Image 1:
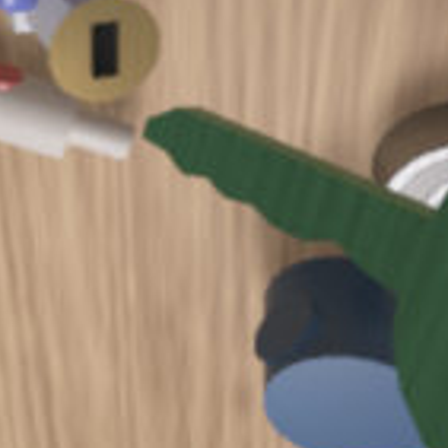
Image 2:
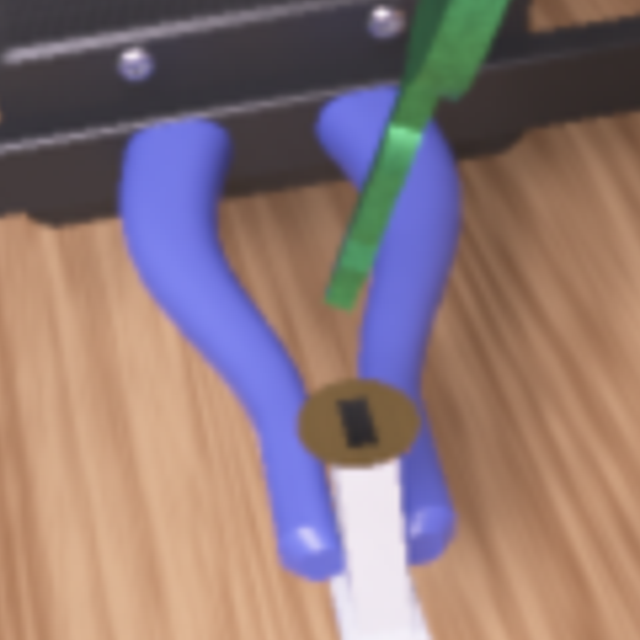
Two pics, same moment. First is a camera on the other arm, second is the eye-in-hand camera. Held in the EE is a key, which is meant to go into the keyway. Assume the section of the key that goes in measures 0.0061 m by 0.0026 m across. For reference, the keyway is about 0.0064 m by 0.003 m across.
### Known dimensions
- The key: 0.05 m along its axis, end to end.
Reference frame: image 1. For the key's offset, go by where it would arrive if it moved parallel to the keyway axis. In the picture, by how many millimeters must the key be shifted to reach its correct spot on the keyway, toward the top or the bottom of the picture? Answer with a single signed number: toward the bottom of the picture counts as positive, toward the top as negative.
-1.5 mm

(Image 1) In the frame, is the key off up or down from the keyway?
down

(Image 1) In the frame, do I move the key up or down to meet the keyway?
up

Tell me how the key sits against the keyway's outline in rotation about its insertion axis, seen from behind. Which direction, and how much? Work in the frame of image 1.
Clockwise, 16 degrees

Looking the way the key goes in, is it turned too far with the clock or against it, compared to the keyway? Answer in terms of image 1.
With it

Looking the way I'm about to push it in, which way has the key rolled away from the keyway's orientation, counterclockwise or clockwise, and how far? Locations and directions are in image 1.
Clockwise, 16°.

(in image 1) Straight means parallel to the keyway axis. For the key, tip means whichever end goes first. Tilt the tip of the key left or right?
Right

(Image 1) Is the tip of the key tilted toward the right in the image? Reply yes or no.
no

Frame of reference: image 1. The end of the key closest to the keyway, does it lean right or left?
It leans left.

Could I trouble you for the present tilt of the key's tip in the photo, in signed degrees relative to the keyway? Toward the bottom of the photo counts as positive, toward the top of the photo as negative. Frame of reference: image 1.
+2°

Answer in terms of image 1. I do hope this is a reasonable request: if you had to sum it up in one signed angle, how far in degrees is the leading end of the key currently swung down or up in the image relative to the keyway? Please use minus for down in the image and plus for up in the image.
-2°

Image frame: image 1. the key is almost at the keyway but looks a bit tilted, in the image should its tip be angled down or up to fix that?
its tip should be angled up.
